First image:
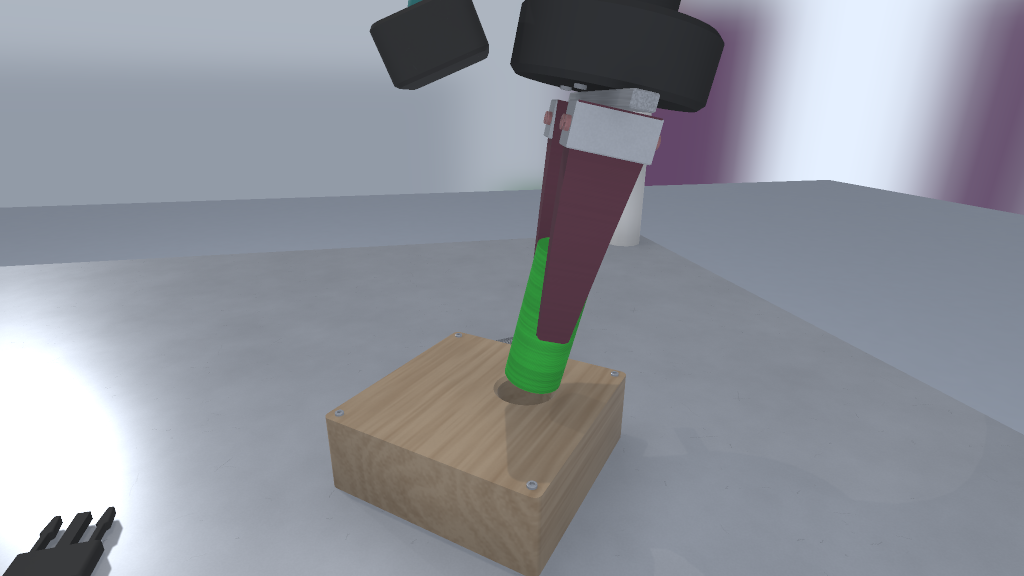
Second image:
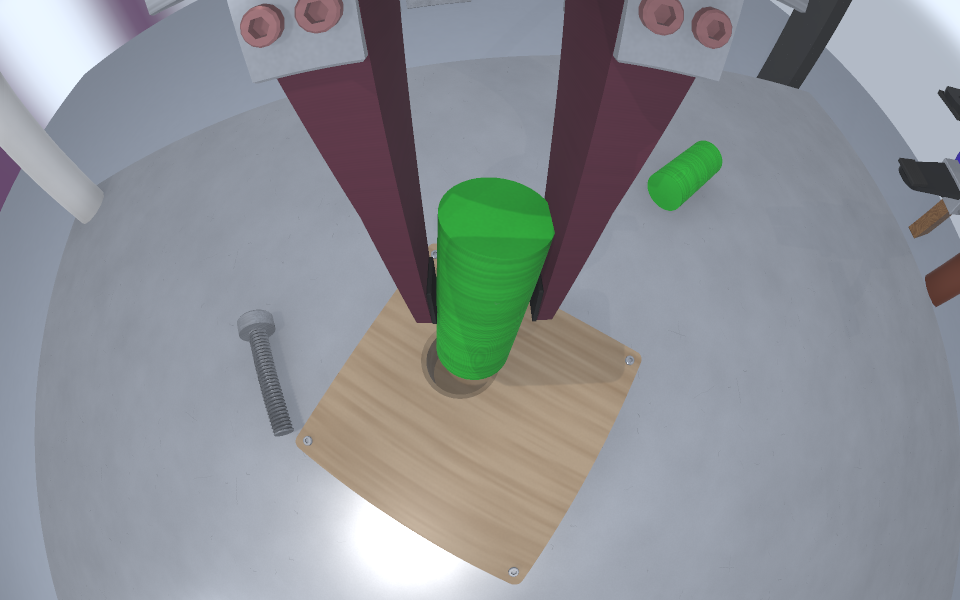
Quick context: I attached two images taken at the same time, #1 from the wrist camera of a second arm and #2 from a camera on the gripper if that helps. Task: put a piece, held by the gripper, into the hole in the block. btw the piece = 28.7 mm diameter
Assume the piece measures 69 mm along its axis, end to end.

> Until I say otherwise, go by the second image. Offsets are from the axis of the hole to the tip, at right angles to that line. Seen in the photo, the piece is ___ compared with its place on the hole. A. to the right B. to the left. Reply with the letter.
A
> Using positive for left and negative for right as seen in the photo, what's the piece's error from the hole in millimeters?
-5.3 mm
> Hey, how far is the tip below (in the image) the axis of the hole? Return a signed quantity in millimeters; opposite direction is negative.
-3.2
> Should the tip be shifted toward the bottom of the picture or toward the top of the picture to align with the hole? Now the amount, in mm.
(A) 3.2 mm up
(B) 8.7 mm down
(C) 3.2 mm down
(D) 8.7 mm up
C
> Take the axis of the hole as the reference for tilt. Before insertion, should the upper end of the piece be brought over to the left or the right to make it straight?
left
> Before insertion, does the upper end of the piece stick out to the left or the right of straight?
right
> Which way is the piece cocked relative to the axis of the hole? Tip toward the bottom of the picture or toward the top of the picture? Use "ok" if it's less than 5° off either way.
Down
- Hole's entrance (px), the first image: (525, 387)
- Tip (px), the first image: (532, 375)
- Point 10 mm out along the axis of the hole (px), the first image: (525, 370)
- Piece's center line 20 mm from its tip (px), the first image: (542, 342)
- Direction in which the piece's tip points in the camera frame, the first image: [-0.22, 0.89, 0.41]
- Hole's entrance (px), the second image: (460, 359)
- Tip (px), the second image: (472, 346)
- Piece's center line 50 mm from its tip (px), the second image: (488, 264)
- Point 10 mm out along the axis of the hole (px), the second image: (459, 353)
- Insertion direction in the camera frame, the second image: [0.01, 0.38, 0.92]
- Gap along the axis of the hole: 9.9 mm
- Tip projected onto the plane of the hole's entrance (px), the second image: (473, 352)
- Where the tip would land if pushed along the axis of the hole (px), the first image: (532, 393)
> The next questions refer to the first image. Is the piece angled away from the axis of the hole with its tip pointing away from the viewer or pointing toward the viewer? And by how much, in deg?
Away, 5°
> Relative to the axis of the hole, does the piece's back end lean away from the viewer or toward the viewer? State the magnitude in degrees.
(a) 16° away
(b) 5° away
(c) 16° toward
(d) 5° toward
d
